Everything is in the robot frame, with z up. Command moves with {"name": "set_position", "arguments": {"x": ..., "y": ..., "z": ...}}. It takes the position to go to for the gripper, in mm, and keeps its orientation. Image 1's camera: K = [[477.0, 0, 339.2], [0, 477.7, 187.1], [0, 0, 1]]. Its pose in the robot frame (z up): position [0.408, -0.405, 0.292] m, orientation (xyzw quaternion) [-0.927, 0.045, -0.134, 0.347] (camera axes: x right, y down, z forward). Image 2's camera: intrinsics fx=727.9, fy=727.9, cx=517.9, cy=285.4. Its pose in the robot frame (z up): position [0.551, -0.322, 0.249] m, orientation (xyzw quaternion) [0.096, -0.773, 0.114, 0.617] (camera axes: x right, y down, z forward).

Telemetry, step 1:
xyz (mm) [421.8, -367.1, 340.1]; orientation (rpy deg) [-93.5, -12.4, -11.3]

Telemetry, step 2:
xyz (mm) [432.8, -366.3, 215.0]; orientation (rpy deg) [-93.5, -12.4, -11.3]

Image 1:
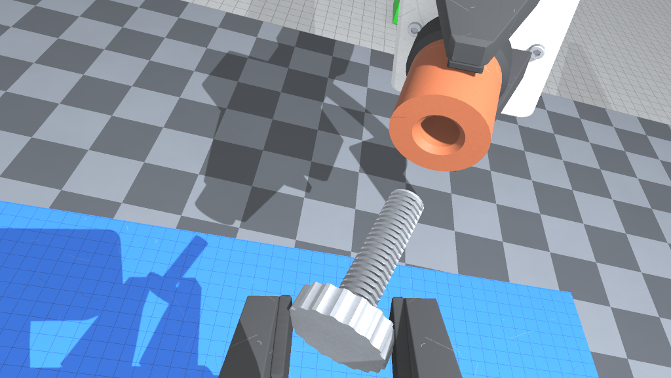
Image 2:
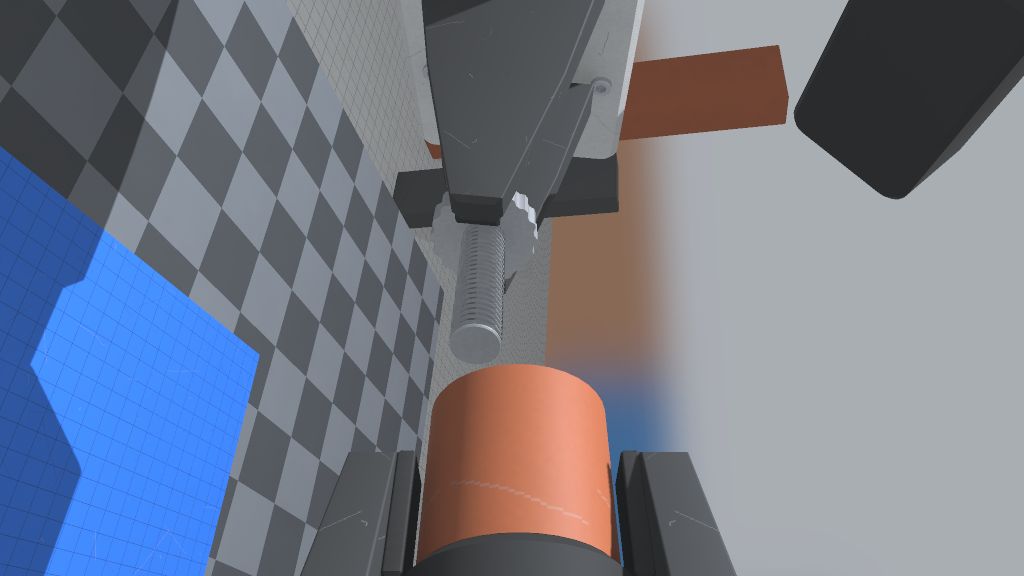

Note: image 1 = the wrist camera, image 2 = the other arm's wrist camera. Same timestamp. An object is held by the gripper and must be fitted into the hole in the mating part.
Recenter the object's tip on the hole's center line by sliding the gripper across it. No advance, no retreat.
{"name": "set_position", "arguments": {"x": 433.8, "y": -367.7, "z": 221.7}}
